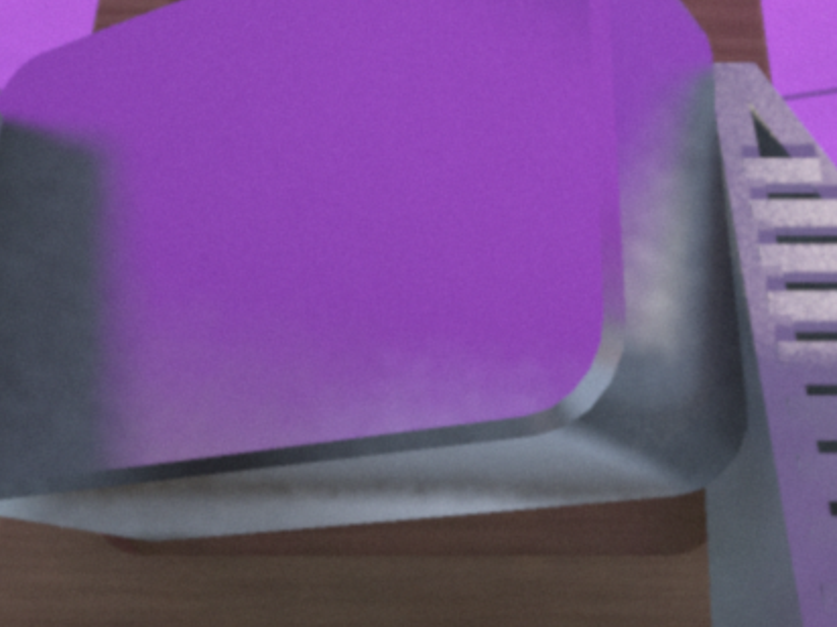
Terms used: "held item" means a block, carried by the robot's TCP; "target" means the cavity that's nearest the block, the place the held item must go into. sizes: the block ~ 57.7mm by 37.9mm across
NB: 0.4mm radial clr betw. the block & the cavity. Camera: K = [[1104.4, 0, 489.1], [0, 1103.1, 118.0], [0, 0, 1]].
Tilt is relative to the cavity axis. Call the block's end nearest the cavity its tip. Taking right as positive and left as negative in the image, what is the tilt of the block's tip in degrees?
29°

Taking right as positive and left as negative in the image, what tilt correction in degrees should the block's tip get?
-29°

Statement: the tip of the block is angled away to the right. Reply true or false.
true

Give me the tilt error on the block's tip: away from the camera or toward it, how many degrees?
Toward the camera, 9°

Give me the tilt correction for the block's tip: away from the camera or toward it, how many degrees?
Away from the camera, 9°

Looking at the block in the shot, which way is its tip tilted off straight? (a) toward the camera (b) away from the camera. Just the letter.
a
